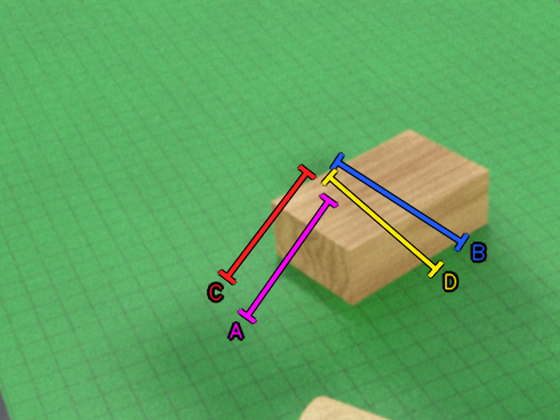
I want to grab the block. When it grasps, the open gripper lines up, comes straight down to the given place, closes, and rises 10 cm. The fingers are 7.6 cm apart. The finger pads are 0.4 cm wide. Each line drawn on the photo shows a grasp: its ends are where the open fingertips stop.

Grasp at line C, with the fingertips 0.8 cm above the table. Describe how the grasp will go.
The fingers miss it, and close on air.
